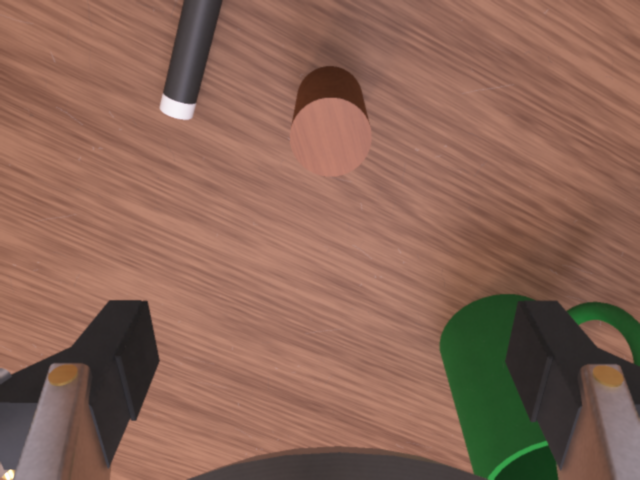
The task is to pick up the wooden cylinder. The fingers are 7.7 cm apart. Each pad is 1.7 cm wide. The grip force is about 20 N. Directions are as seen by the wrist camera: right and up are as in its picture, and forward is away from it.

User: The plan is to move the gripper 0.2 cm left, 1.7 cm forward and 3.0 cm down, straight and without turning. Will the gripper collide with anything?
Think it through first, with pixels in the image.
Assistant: Path of the gripper's tip: (331, 331) to (321, 441)
Height above the table: 17.4 cm to 17.4 cm
Nothing is in the way.
Answer: No

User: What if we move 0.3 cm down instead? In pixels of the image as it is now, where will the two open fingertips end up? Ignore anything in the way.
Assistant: (154, 343) and (510, 343)

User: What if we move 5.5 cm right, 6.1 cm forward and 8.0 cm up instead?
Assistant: (377, 58) and (611, 57)
